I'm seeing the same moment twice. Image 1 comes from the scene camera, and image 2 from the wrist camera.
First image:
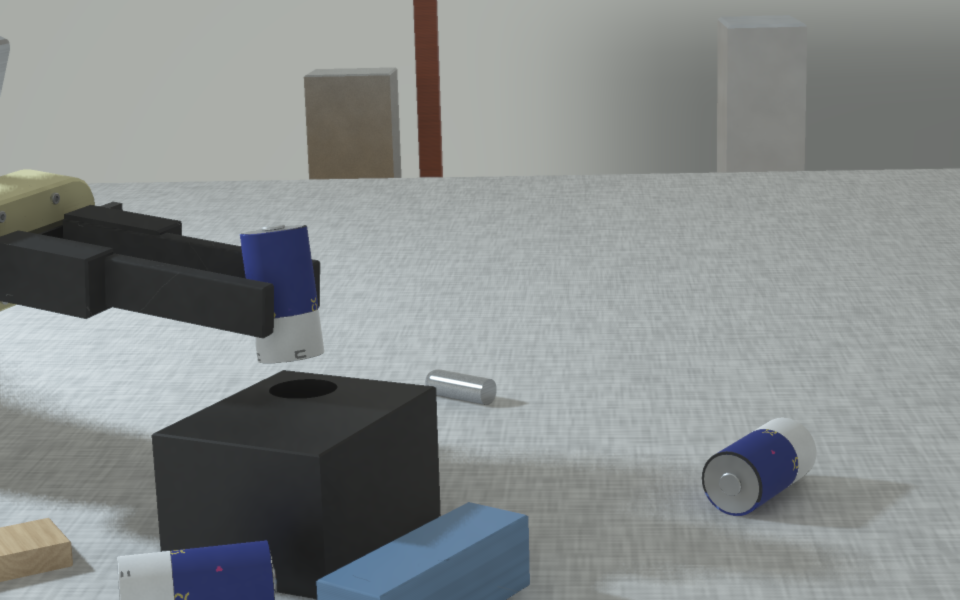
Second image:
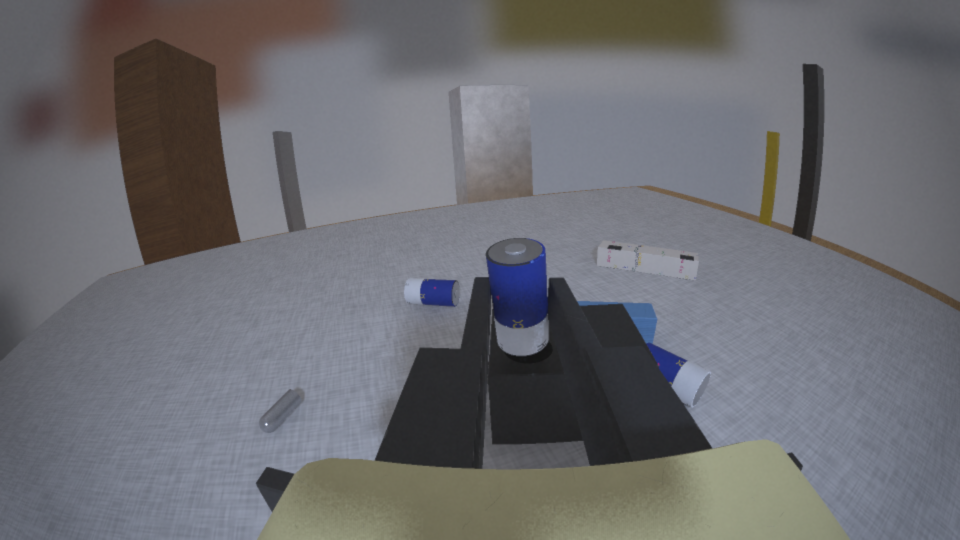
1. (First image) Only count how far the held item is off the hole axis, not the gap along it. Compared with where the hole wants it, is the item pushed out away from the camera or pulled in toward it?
Pushed out
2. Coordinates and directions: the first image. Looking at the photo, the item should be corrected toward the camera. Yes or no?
Yes
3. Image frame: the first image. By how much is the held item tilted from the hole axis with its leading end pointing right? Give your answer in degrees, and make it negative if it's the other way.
5
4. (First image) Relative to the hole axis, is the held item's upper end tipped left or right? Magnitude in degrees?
left, 5°
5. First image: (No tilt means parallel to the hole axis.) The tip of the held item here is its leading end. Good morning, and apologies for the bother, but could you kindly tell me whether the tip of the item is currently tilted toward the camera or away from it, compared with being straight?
Toward
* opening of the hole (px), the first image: (303, 388)
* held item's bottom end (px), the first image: (291, 357)
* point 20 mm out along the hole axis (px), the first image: (300, 338)
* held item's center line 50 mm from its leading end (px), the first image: (273, 229)
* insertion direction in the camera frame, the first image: [0.03, 0.97, 0.23]
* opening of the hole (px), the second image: (528, 348)
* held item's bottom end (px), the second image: (523, 338)
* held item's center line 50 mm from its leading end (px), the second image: (515, 250)
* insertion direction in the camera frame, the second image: [0.06, 0.92, 0.38]
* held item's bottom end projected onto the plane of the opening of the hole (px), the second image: (523, 356)
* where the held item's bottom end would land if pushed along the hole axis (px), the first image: (292, 384)
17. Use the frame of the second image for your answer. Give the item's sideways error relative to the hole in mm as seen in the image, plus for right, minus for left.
-2.7 mm
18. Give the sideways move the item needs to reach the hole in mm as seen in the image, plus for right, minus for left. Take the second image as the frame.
+2.7 mm
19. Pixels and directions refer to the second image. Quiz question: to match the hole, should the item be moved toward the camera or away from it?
Away from it
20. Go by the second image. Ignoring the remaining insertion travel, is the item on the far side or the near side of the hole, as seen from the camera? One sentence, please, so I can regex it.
It is on the near side.
